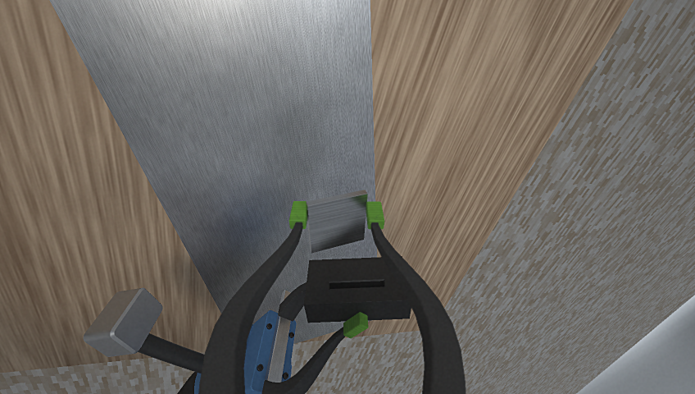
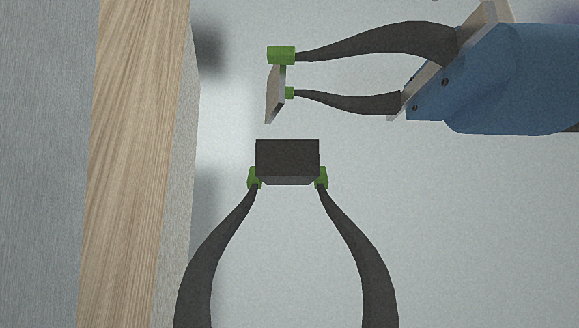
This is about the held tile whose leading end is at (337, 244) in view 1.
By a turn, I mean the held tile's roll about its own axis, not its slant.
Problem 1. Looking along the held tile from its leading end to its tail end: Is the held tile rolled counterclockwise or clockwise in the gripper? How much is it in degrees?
clockwise, 19°
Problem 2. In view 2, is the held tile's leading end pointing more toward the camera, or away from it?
toward
